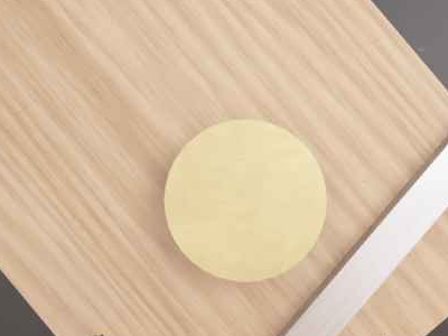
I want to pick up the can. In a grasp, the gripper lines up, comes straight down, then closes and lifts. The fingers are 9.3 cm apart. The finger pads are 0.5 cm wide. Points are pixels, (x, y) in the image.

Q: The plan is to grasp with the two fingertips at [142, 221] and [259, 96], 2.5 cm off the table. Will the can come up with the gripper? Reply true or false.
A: false
